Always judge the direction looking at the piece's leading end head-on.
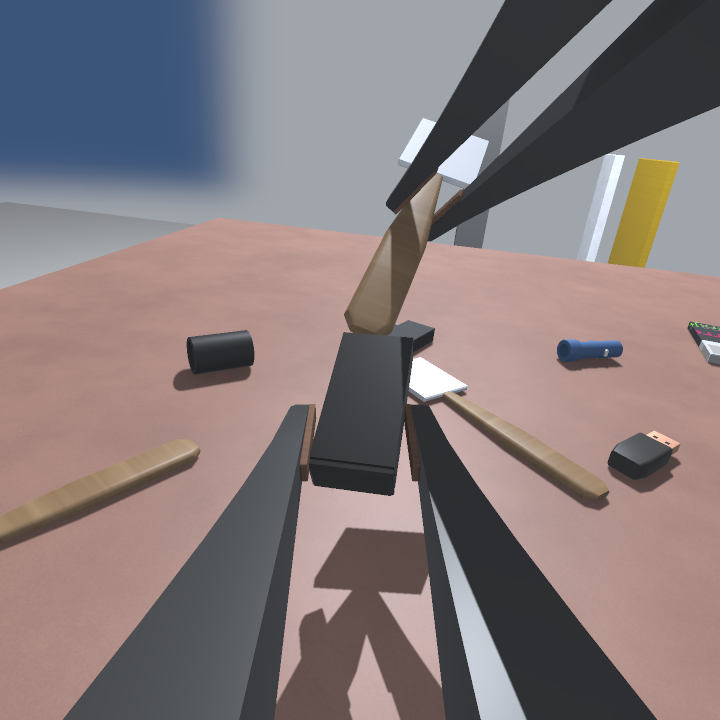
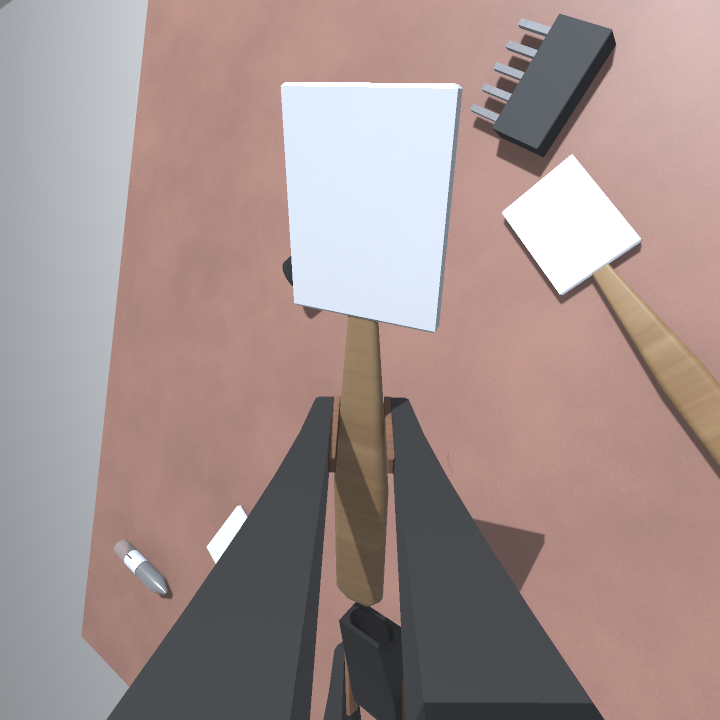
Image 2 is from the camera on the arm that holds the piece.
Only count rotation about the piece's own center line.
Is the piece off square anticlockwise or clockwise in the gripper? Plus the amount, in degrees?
anticlockwise, 24.5 deg
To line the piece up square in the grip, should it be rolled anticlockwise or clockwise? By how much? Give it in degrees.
clockwise, 24.5 deg
